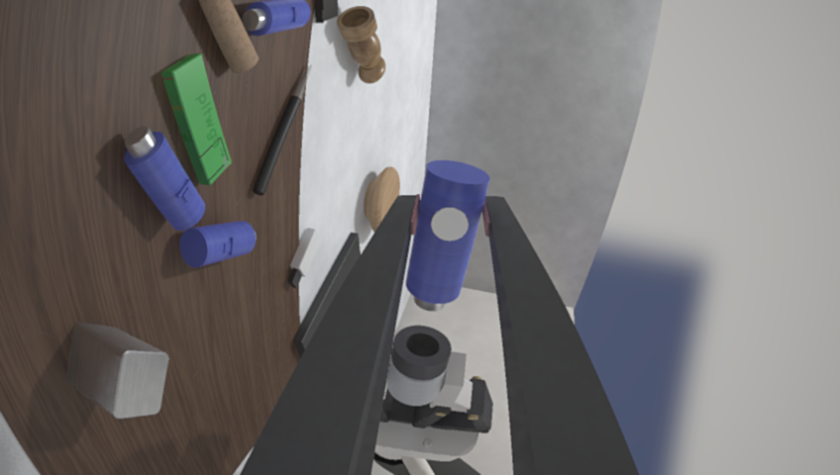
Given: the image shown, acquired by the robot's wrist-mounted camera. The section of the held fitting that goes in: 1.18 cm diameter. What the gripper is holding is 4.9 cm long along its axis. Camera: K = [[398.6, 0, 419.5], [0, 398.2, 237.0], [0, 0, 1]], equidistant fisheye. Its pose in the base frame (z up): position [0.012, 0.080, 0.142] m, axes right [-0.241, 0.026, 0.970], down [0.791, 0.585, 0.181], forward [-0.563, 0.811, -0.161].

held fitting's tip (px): (429, 301)
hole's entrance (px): (422, 344)
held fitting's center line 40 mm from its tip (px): (452, 198)
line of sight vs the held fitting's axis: 52.6°
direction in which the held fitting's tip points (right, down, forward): [-0.16, 0.86, 0.48]
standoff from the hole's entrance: 13.9 mm
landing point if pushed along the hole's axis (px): (423, 329)
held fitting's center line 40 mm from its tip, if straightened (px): (451, 197)

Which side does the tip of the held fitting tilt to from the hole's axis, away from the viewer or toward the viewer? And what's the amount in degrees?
0.0°

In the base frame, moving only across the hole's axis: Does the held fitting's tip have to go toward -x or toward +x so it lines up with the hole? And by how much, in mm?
+x, 7.2 mm

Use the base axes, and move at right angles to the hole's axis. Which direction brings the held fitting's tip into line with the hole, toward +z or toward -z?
+z

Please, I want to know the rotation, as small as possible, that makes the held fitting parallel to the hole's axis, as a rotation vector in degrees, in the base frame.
[0, 0, 0]

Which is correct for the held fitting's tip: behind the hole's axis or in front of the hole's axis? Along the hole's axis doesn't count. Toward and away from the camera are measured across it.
behind

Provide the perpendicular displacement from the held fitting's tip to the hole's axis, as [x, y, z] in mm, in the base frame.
[7.2, -3.5, 1.6]
